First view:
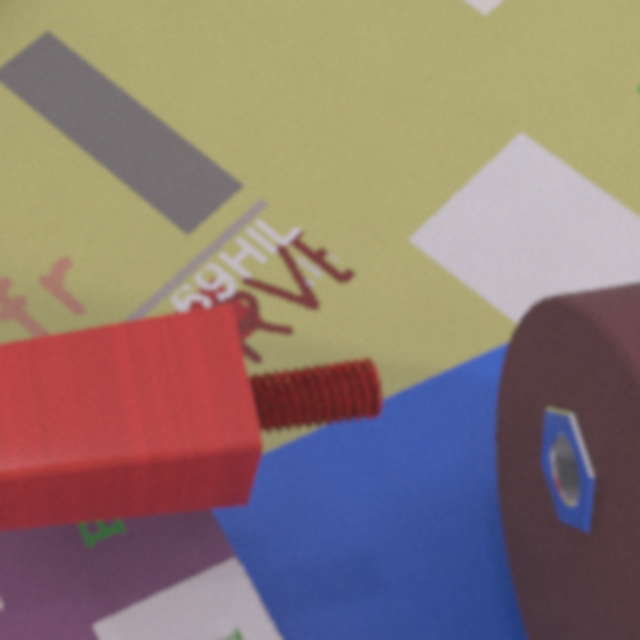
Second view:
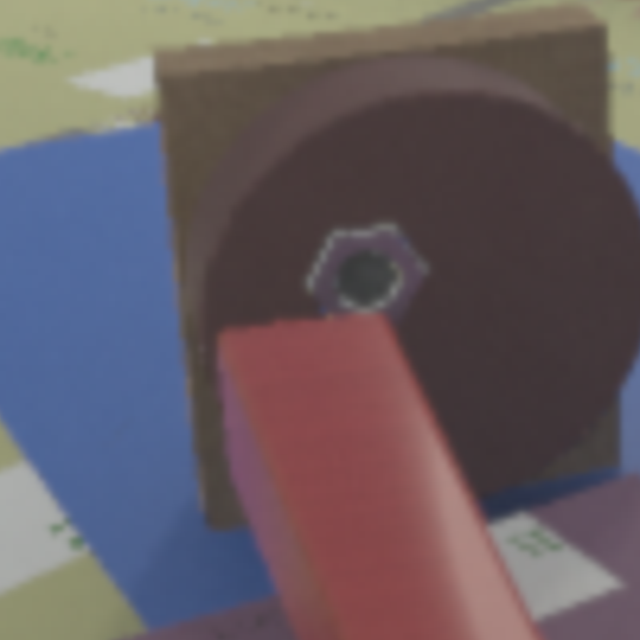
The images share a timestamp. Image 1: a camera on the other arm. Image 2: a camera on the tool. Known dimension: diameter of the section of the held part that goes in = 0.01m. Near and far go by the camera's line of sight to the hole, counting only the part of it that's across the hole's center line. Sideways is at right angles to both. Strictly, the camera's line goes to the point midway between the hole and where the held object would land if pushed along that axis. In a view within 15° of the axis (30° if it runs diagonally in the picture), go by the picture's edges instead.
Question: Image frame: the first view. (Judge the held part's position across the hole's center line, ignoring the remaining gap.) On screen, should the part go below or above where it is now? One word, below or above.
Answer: below
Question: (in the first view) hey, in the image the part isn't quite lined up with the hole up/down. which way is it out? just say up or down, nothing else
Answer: up
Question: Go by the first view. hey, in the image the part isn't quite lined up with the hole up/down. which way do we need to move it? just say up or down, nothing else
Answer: down
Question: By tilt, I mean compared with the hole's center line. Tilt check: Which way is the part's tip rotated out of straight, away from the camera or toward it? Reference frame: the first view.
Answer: The tip is rotated 3° away from the camera.
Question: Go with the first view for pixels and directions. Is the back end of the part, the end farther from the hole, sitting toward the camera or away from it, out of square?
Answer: Toward the camera
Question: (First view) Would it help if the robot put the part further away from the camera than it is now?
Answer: No
